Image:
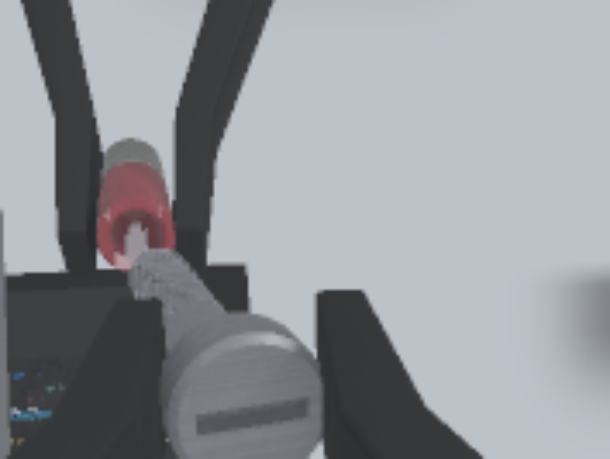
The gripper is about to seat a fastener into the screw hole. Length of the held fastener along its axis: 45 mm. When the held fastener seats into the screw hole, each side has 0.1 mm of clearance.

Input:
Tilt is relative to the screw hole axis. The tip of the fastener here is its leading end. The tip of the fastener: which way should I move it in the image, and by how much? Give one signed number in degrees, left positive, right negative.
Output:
-8°
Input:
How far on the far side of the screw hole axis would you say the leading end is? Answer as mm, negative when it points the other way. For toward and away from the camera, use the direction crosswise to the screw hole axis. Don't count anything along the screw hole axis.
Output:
-2.7
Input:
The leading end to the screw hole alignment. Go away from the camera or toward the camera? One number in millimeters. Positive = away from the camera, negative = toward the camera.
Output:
2.7
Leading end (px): (158, 276)
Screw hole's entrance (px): (136, 236)
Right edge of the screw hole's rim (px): (162, 234)
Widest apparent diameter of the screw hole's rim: 53 px
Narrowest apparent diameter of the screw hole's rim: 51 px
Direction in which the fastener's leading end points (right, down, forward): [-0.26, -0.32, 0.91]
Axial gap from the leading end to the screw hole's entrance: 29.9 mm
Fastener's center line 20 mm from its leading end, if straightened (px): (166, 331)
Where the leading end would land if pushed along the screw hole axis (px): (151, 218)
